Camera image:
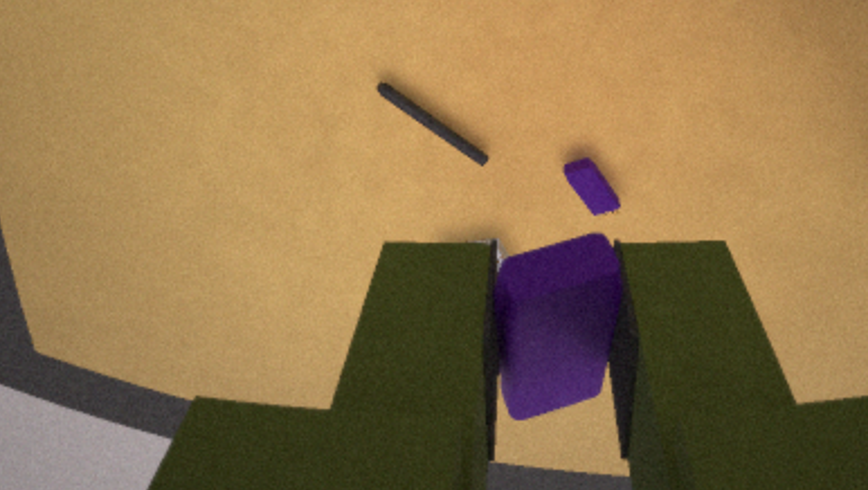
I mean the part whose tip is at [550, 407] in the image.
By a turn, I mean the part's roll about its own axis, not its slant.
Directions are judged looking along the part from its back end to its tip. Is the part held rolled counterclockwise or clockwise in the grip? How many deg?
counterclockwise, 18.8 deg
